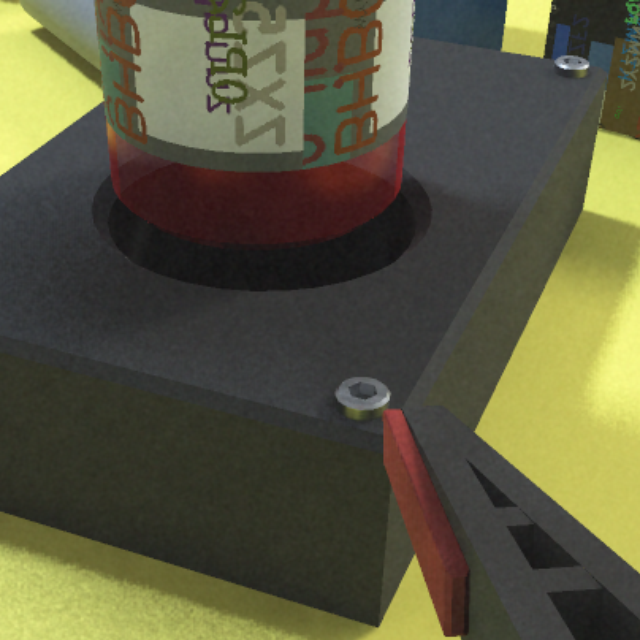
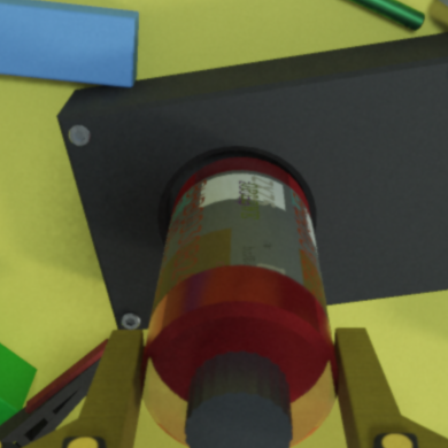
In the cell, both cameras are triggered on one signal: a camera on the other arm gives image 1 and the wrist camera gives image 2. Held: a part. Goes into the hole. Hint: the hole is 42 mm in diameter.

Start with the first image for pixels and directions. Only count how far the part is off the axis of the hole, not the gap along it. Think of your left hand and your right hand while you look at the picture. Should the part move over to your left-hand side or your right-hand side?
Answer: It should move over to the right-hand side.

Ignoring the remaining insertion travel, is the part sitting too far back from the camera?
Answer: Yes.

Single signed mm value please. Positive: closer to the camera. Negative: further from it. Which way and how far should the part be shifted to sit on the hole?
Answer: 1.8

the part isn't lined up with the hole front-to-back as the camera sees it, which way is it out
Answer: back, away from the camera
